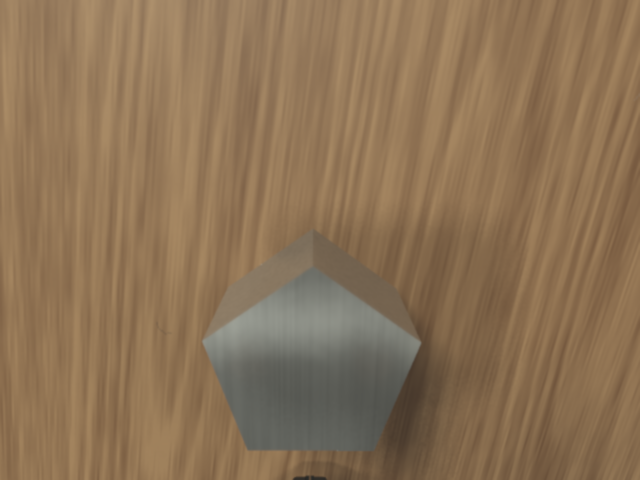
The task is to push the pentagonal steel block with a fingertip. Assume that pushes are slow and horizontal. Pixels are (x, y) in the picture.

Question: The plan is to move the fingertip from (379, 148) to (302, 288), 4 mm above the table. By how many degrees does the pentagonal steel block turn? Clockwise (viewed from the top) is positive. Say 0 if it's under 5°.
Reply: -34

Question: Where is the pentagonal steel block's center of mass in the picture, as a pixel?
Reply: (312, 339)
